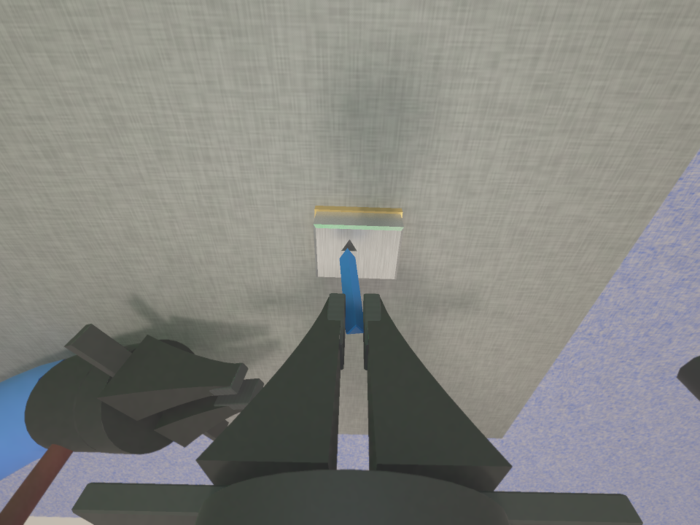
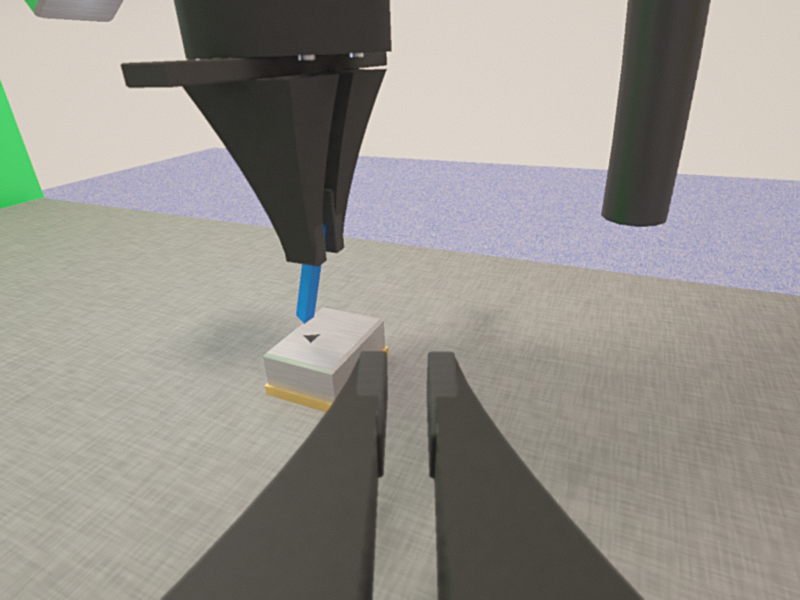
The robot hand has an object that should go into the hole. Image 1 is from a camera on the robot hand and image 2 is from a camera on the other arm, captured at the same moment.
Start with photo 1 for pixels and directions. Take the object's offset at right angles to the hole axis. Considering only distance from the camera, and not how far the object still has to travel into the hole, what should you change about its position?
Move it farther from the camera
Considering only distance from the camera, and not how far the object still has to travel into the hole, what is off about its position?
It is too close to the camera
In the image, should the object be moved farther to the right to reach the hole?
Yes
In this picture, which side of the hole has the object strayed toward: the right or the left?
It has strayed toward the left.
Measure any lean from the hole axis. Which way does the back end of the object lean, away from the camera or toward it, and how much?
Away from the camera, 11 degrees.
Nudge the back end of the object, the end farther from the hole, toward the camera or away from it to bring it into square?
Toward the camera
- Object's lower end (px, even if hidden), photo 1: (347, 253)
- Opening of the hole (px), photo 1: (349, 247)
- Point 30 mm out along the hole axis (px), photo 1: (348, 281)
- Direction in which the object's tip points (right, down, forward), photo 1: [-0.09, -0.73, 0.68]
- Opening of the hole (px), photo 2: (311, 337)
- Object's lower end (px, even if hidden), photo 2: (304, 319)
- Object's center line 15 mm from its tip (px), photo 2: (308, 290)
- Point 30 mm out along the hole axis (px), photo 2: (303, 279)
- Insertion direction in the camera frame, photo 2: [0.03, 0.89, 0.46]
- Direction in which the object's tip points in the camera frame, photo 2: [-0.20, 0.88, 0.43]
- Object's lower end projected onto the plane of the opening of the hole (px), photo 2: (307, 337)
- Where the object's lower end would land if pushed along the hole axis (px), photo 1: (347, 244)
